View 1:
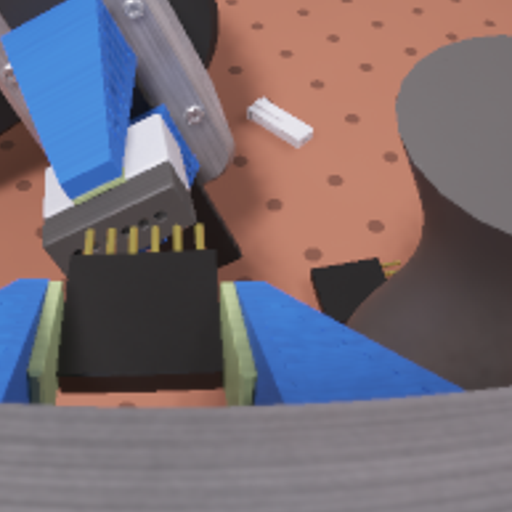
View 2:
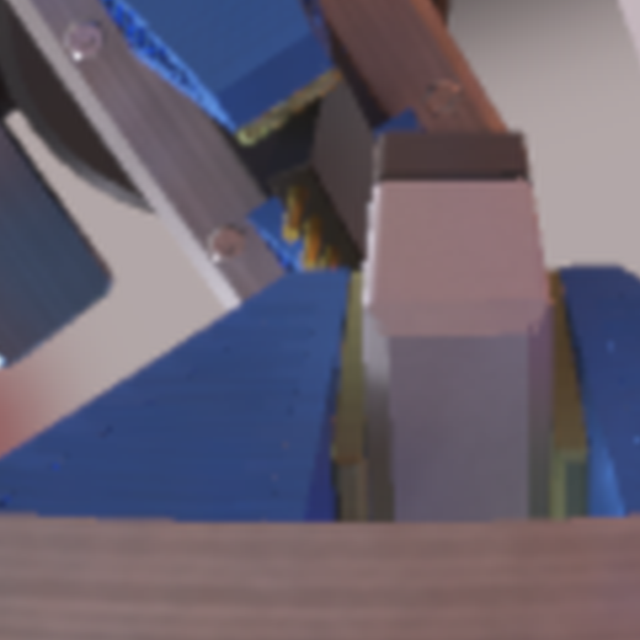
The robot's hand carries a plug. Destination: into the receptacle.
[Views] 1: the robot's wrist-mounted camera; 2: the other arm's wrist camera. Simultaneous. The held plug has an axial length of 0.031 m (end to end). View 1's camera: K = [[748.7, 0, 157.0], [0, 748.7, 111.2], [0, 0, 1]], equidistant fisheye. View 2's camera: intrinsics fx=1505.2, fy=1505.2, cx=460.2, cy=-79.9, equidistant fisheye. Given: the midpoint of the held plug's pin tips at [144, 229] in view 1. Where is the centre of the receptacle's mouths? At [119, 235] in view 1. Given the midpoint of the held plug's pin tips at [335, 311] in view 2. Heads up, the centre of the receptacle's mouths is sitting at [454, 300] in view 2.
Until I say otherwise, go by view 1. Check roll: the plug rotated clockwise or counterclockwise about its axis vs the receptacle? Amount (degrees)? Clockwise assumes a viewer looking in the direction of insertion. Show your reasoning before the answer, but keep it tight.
Across its tip, its midline runs from [87, 232] to [202, 226]
Matched to the receptacle, that would run from [94, 247] to [196, 210]
So it's rolled about 23° clockwise
Final answer: 23° clockwise

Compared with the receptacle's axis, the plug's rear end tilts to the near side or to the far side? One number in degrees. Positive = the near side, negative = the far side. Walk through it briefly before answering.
If it were straight, the plug would be seen about 38° from end-on
It's seen about 42° from end-on
Its rear end leans 42 - 38 = 4° to the far side, so its tip points to the near side
Final answer: -4

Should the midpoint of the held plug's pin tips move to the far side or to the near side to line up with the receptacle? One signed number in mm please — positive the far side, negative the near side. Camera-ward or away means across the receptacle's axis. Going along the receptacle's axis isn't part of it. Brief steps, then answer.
View 1: tip at [144, 229], receptacle at [119, 235]
View 2: tip at [335, 311], receptacle at [454, 300]
Let g be the gap along the axis, d the offset away from view 1's camera, and s the offset to the right in view 1
s ≈ 4.5 mm
In view 1 it looks -0.6 mm out along the axis: 0.62 g + 0.79 d - 0.02 s = -0.6
In view 2 it looks -10.6 mm across the axis (right is positive): 0.92 d + 0.38 s = -10.6
Solving: g = 16.2 mm, d = -13.4 mm
Final answer: +13.4

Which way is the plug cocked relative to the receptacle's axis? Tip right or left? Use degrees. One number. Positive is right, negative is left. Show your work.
Tip at [144, 229]
30 mm back along its center line: [140, 380]
If it were straight, that would be at [164, 368]
The difference has a component of 25.3 px left
At about 7.68 px/mm, that's 25.3 / 7.68 = 3.3 mm
Its rear end leans asin(3.3 / 30) = 6° that way, so its tip points right
Final answer: +6

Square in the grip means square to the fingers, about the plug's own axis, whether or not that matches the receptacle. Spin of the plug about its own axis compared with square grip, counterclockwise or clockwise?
Counterclockwise

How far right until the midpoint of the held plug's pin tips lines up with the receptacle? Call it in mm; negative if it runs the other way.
-4.5

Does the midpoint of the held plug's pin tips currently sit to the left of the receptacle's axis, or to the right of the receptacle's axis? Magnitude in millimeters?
4.5 mm right
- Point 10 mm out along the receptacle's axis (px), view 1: [122, 270]
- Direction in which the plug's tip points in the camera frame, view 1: [0.01, -0.55, 0.84]
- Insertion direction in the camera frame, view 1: [-0.10, -0.48, 0.87]
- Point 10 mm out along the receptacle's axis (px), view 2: [452, 244]
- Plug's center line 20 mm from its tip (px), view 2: [350, 196]
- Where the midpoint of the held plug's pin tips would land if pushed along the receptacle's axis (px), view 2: [323, 406]
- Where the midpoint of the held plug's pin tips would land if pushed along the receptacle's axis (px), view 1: [137, 174]

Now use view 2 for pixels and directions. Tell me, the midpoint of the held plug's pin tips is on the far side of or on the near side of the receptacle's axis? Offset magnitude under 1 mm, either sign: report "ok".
Far side

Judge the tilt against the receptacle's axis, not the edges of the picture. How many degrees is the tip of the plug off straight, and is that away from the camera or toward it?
7°, away from the camera

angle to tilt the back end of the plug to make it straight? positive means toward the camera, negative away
-7°
